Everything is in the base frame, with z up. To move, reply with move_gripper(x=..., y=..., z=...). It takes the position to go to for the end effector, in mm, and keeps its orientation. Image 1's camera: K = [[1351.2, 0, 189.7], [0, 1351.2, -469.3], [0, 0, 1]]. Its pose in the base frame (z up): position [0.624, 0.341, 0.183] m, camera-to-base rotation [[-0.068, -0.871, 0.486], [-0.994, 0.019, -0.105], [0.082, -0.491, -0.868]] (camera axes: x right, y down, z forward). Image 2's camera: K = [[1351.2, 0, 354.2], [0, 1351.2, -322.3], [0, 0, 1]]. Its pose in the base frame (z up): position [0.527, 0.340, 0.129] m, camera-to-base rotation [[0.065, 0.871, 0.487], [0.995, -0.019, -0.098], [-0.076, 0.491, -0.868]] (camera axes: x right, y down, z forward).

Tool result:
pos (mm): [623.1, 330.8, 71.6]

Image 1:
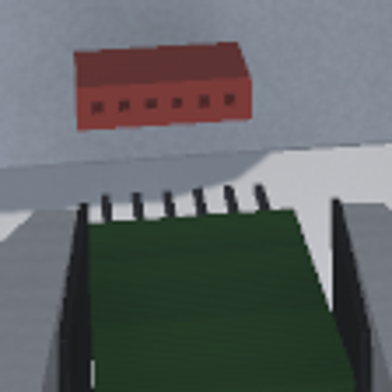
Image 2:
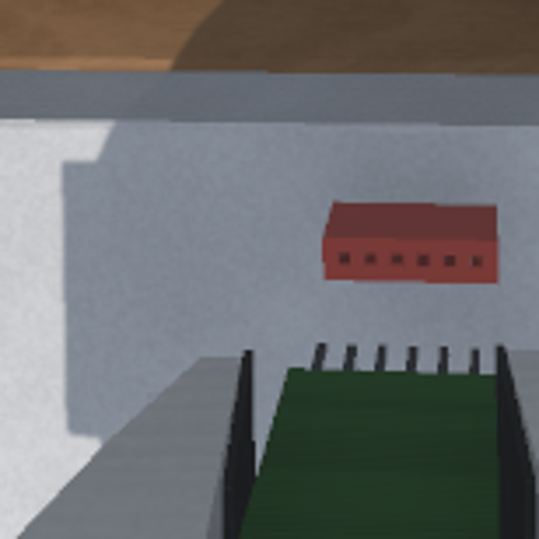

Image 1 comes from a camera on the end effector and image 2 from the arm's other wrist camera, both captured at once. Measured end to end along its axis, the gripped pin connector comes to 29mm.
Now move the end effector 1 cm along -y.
move_gripper(x=623.1, y=320.8, z=71.6)
